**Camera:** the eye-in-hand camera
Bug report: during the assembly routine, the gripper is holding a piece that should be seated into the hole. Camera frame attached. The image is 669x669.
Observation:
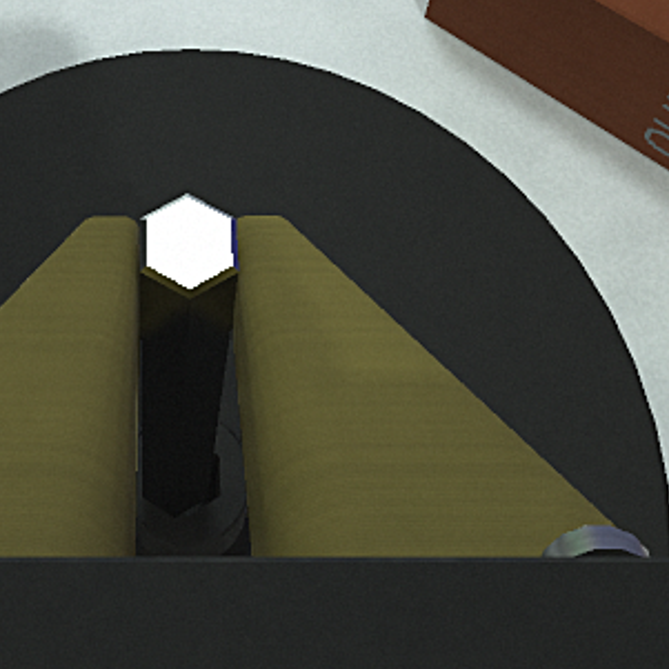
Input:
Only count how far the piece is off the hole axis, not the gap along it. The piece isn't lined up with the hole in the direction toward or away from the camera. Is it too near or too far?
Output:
Too near

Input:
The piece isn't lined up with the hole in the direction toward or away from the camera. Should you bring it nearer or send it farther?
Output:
Farther

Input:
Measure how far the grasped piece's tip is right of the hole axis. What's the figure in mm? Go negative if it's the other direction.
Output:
-1.6

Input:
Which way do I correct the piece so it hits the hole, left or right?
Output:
right

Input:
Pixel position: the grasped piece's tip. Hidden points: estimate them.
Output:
(174, 479)

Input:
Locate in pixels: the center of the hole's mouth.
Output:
(187, 475)

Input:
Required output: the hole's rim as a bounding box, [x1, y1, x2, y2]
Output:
[154, 438, 220, 513]

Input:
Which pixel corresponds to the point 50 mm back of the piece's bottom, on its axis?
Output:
(183, 326)

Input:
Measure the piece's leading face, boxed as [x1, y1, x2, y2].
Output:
[147, 447, 202, 511]

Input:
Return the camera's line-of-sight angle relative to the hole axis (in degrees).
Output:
15°

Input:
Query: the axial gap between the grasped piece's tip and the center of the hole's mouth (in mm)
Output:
2.5 mm

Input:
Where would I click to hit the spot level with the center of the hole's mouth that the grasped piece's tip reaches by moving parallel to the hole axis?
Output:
(174, 484)

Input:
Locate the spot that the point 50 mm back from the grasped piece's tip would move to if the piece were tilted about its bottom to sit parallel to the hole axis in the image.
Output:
(180, 326)
